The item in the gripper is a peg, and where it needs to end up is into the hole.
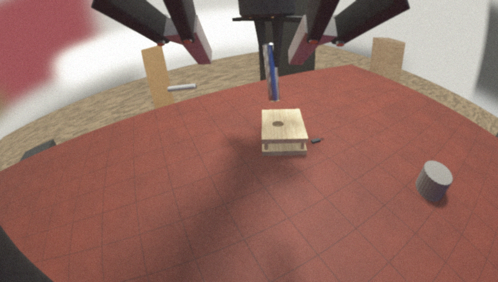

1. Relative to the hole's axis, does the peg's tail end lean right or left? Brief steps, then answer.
Leading end at (274, 100)
50 mm back along its center line: (270, 63)
If it were straight, that would be at (273, 64)
The difference has a component of 3.0 px left
At about 0.8 px/mm, that's 3.0 / 0.8 = 3.8 mm
Its tail end leans asin(3.8 / 50) = 4° that way, so its leading end points right
So: Left
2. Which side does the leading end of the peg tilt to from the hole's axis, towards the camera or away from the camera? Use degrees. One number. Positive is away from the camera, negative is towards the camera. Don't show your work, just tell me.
-10
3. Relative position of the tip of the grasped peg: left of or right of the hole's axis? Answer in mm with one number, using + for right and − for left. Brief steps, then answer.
Leading end at (274, 100), hole at (277, 123)
Gap along the axis ≈ 35.2 mm
Pushed straight in, it lands at (274, 123)
Its miss has a component of 3.1 px left
Scale that way ≈ 0.71 px/mm
Offset = 3.1 / 0.71 = 4.4 mm
So: -4.4
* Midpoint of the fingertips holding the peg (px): (270, 65)
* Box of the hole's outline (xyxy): [272, 120, 283, 126]
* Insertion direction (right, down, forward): [0.07, 0.82, 0.57]
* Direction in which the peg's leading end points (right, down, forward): [0.12, 0.90, 0.41]
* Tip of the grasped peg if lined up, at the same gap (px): (277, 101)
